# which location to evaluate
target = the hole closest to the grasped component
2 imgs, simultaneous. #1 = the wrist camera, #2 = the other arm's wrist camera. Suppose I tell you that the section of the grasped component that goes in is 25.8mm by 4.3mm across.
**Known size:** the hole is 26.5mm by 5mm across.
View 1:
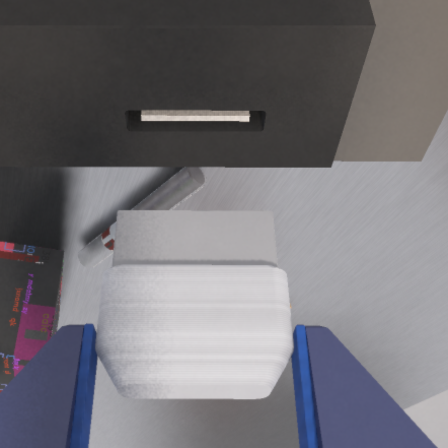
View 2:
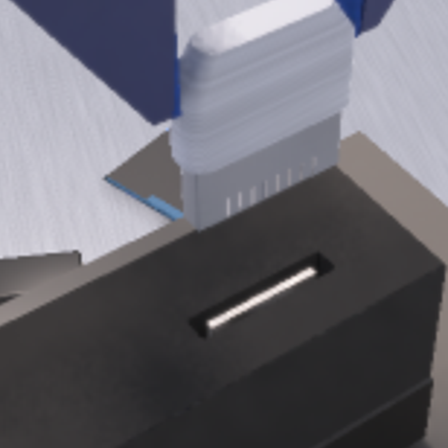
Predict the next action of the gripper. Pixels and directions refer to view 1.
It's lined up and straight, so slide it straight in.
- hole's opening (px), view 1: [195, 121]
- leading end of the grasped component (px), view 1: [194, 217]
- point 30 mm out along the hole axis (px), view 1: [194, 250]
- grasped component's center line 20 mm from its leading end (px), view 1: [194, 322]
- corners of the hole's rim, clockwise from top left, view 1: [124, 110], [266, 110], [263, 131], [127, 131]
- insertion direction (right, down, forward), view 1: [0.01, -0.87, 0.49]
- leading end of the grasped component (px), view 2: [262, 189]
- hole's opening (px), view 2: [262, 293]
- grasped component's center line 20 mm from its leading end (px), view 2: [263, 84]
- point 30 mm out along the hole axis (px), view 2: [262, 155]
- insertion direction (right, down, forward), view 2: [-0.01, 0.70, 0.71]
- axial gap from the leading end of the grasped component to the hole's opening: 23.3 mm
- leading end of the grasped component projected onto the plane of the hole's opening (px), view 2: [262, 293]
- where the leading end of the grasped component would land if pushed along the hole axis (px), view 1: [195, 121]

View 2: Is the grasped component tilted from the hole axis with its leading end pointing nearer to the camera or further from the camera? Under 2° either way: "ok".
ok
